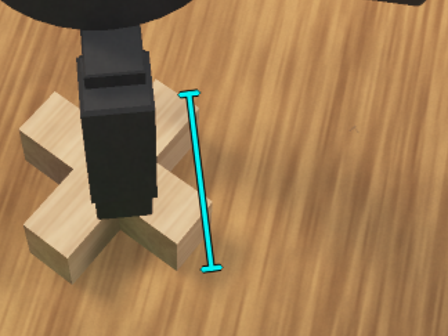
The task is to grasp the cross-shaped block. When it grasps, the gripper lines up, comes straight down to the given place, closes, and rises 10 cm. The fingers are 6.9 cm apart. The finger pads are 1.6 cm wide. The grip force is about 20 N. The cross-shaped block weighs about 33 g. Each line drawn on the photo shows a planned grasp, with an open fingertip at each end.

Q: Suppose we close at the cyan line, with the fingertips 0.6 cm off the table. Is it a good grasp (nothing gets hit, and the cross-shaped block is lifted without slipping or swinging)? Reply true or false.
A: false
